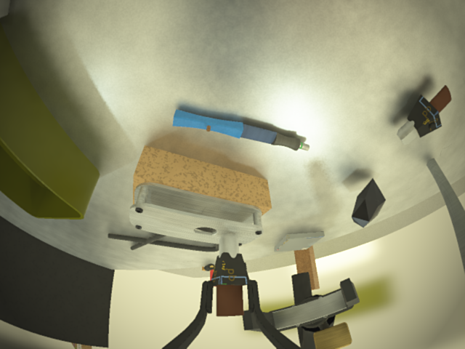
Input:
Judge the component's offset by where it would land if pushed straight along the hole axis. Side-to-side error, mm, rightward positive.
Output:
13.6 mm
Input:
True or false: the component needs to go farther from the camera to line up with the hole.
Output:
False
